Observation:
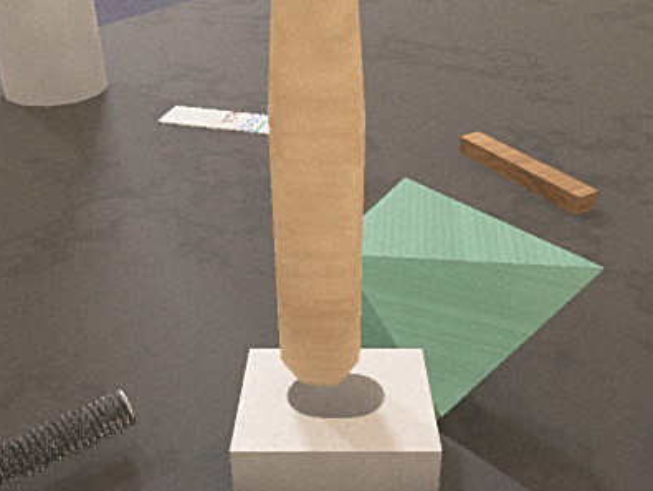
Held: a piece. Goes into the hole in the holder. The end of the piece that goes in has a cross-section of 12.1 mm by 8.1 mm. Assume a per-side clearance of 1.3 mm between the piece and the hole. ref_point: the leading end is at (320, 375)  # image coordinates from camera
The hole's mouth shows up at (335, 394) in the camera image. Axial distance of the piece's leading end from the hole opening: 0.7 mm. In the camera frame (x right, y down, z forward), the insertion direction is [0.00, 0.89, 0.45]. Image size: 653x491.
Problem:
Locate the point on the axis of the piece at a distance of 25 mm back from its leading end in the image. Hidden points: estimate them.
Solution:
(318, 233)
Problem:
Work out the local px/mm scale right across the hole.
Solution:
6.7
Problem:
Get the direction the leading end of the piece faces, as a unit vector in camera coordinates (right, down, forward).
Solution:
[0.00, 0.86, 0.52]
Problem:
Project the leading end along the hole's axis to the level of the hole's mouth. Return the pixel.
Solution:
(320, 378)
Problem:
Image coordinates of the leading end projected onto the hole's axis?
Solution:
(335, 390)
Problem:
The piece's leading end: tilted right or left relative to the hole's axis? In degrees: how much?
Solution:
0°
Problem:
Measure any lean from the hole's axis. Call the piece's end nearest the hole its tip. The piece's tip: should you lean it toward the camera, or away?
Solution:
toward
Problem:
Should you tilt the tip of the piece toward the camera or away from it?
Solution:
toward
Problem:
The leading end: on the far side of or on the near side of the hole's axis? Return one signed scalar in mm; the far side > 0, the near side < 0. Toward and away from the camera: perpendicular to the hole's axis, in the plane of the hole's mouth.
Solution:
4.0
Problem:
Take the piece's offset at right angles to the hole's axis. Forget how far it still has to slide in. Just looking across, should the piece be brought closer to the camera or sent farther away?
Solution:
closer
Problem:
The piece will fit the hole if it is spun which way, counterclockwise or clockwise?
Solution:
counterclockwise
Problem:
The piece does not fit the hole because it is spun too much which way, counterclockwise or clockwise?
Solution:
clockwise
